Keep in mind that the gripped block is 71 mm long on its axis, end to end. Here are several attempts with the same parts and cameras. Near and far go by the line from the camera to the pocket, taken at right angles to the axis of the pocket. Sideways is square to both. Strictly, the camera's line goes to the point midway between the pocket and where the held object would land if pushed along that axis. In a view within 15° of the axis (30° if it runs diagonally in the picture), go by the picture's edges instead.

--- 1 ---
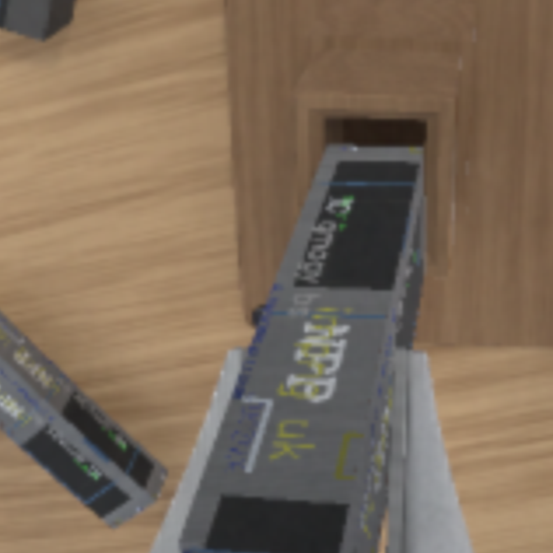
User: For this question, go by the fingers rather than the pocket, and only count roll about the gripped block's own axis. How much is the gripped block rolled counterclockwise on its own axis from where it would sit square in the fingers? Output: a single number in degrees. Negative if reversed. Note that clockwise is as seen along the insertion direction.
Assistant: 0.3
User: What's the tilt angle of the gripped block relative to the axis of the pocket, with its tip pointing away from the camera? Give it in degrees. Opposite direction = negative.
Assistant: -5.1
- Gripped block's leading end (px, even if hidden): (378, 205)
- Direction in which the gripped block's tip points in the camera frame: [0.07, -0.48, 0.88]

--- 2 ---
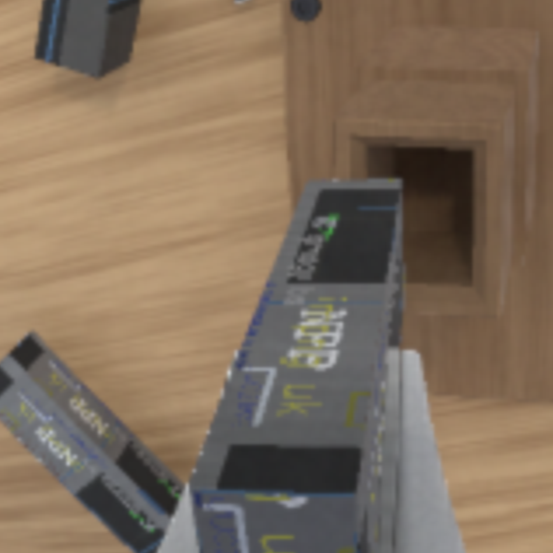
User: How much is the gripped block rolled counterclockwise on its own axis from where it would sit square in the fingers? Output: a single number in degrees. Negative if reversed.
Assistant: 0.0
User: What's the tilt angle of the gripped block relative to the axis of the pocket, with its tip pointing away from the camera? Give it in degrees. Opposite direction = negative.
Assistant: 3.1
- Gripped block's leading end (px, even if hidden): (357, 241)
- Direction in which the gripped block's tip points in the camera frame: [0.00, -0.34, 0.94]

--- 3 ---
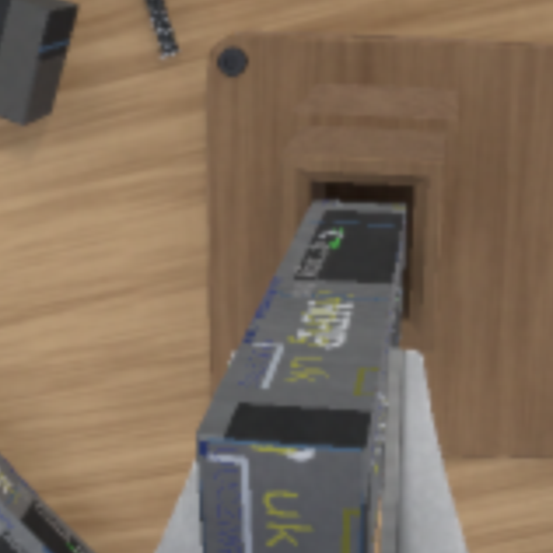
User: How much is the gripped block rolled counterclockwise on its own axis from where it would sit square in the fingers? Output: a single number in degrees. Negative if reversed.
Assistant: -2.9
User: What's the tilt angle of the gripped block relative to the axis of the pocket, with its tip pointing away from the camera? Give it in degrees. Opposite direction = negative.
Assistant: 0.1
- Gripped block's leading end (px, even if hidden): (357, 266)
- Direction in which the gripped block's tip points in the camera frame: [0.00, -0.24, 0.97]

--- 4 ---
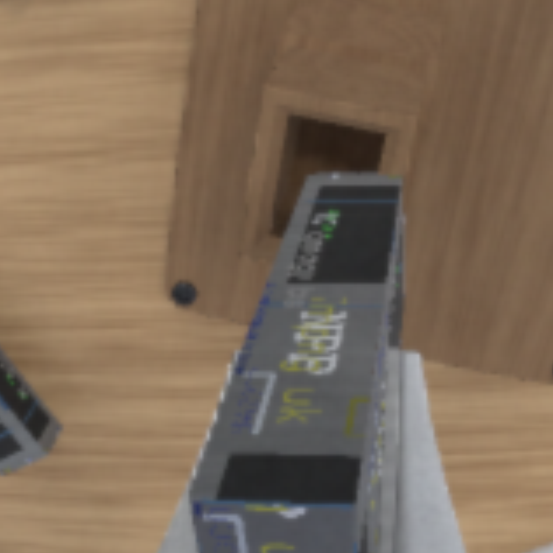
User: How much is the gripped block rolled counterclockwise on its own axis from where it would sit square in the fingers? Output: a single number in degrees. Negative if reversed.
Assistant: 0.0
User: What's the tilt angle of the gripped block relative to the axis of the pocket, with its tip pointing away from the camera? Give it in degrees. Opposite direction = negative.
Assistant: 2.0
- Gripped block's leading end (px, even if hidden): (357, 235)
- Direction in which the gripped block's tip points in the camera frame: [0.00, -0.36, 0.93]

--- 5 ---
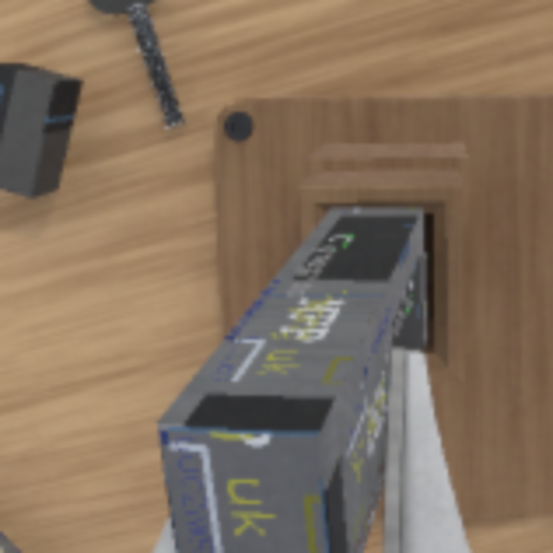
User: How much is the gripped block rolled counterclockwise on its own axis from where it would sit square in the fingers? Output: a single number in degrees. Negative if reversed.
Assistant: 1.6
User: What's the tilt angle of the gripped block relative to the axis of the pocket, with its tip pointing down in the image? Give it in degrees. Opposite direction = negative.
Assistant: -5.7
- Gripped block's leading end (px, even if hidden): (379, 272)
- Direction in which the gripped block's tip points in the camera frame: [0.08, -0.21, 0.97]

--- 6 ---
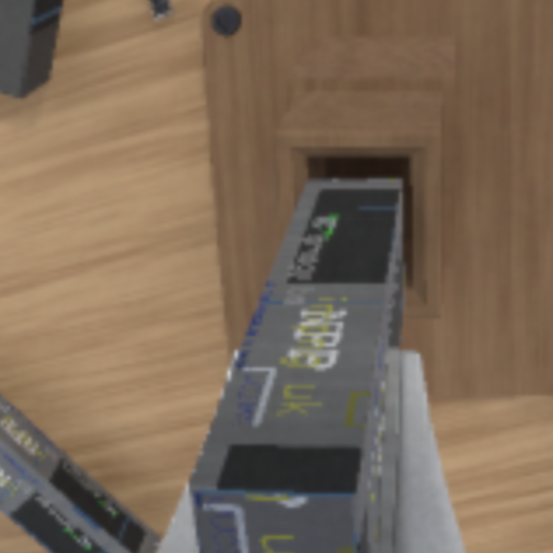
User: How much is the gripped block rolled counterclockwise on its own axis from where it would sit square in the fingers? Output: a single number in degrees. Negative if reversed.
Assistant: 0.0
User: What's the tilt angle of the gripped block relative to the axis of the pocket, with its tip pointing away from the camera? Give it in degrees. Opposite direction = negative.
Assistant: 0.0
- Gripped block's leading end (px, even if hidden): (357, 241)
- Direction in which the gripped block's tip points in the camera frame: [0.00, -0.34, 0.94]

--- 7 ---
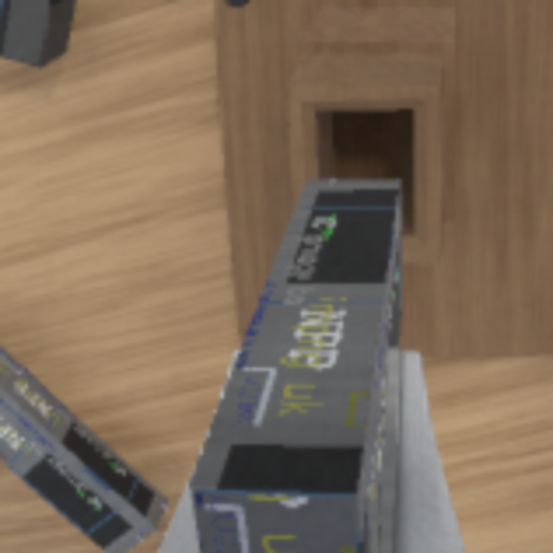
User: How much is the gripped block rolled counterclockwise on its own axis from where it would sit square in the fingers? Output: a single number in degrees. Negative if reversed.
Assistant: 0.0
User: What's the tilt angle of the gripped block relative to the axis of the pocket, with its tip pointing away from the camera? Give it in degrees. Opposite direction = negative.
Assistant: 0.1
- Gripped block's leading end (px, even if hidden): (355, 241)
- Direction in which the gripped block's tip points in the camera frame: [0.00, -0.34, 0.94]

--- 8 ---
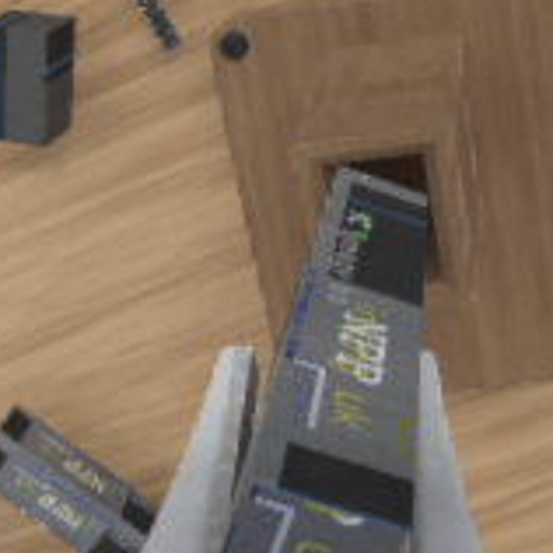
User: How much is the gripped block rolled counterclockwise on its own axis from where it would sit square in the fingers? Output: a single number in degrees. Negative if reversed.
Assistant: -21.0
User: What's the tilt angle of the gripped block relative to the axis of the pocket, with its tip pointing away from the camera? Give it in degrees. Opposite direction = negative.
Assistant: -0.6
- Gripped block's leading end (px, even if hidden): (361, 238)
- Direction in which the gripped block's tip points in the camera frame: [-0.01, -0.35, 0.94]
